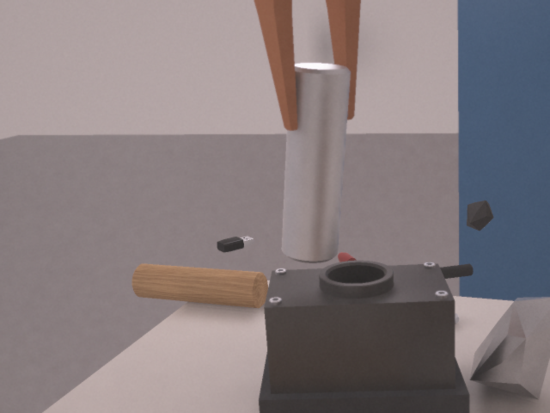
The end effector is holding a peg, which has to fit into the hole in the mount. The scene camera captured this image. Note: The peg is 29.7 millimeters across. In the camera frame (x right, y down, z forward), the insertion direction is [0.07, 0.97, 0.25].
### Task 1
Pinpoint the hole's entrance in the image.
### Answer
(355, 272)
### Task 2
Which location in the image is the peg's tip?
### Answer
(309, 253)
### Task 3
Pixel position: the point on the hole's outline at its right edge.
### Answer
(384, 271)
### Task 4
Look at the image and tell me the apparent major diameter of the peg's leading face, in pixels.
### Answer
48 px
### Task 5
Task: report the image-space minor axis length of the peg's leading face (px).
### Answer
18 px
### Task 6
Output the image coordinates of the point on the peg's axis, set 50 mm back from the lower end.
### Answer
(314, 161)
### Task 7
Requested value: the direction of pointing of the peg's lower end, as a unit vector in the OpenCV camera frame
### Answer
[-0.04, 0.95, 0.30]
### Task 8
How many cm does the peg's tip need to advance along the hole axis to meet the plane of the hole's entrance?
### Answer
1.15 cm
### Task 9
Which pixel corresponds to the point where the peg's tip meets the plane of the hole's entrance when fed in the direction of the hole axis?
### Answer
(310, 274)
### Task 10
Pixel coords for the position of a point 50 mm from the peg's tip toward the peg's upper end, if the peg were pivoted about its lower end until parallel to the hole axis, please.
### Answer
(303, 160)
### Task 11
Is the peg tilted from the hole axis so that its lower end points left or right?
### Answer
Left
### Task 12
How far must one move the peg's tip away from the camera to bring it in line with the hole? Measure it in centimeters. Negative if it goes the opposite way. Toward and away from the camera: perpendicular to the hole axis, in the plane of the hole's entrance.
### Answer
-0.01
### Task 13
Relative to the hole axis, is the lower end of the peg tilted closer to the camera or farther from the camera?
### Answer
Farther
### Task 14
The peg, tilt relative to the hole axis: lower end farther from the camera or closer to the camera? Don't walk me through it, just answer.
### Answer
Farther
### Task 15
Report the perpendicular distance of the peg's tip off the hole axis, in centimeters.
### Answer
2.39 cm
